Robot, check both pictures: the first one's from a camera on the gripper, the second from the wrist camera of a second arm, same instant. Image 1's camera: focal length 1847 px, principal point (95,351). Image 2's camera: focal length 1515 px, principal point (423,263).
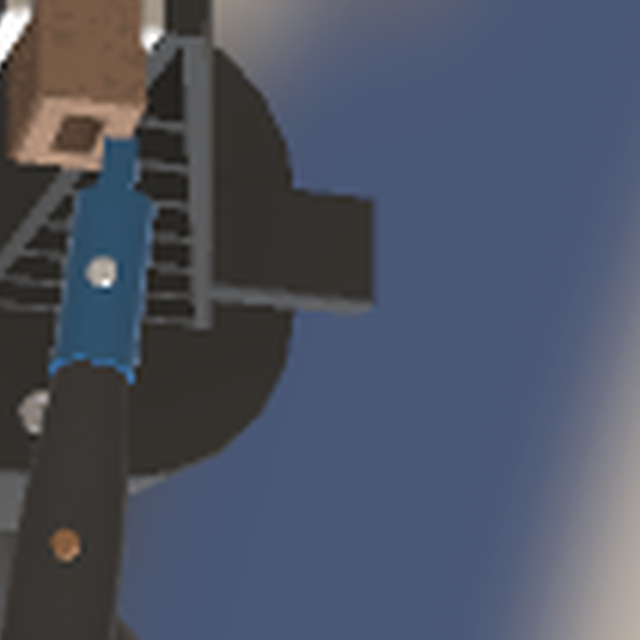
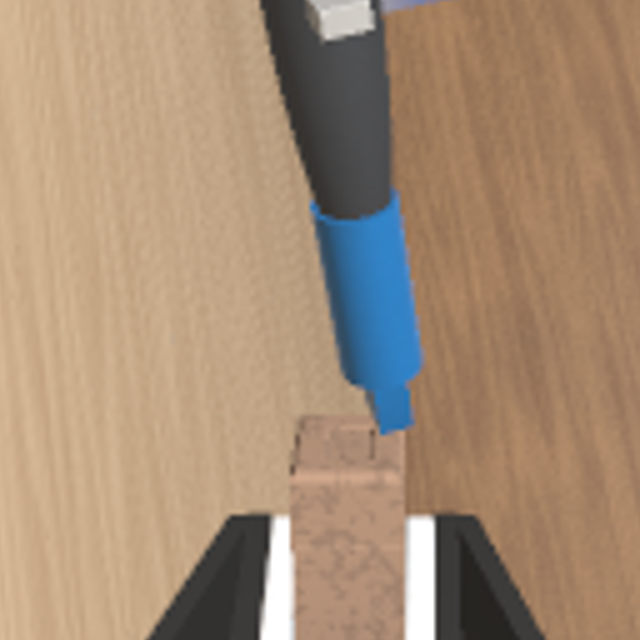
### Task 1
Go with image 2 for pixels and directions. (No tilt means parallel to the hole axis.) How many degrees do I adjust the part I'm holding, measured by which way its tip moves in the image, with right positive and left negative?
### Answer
-7.5°
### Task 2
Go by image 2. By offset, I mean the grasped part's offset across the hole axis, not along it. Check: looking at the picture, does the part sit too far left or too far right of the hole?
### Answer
Too far right
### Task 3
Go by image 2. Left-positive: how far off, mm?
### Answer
-3.0 mm
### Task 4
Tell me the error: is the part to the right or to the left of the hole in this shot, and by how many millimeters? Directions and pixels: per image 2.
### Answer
To the right, 3.0 millimeters
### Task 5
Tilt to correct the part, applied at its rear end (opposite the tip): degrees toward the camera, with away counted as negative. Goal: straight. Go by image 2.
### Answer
-7.9°
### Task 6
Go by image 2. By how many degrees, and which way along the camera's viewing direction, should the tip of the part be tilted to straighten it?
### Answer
7.9° toward the camera
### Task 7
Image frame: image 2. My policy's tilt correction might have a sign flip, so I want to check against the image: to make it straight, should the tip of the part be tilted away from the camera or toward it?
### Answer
The tip should be tilted toward the camera.
